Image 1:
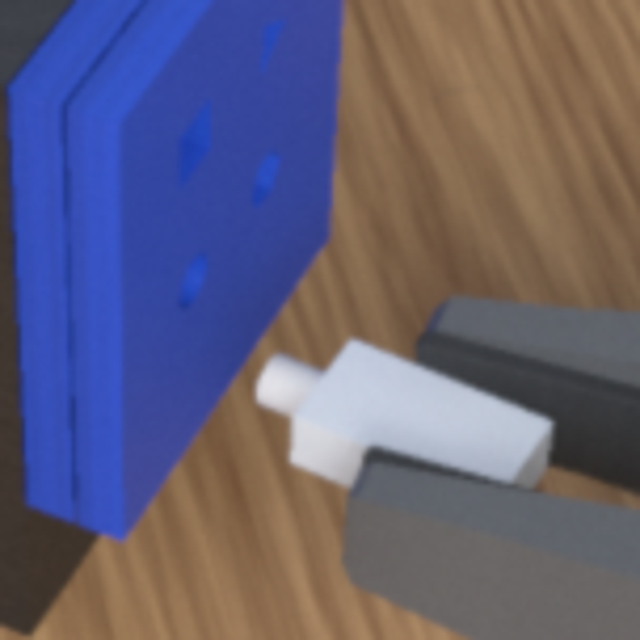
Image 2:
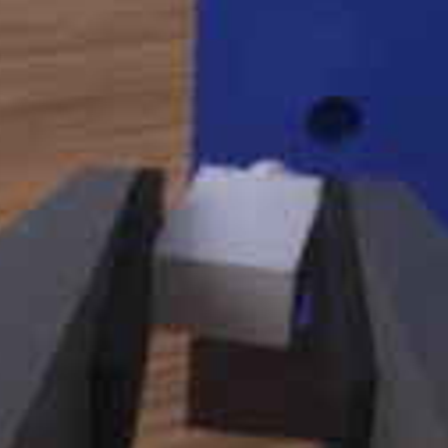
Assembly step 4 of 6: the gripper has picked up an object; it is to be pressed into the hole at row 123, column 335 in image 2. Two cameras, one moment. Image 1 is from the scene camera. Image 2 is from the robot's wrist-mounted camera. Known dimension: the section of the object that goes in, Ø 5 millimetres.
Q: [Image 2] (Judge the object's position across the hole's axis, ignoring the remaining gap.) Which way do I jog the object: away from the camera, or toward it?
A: toward
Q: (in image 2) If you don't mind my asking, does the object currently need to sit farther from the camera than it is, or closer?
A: closer
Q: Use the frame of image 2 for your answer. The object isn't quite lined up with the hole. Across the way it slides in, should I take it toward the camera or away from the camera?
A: toward
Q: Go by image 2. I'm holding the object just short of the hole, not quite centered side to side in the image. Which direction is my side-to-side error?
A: Leftward.
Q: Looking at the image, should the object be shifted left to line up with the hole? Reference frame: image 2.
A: No
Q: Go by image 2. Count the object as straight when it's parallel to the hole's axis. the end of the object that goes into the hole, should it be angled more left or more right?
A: left
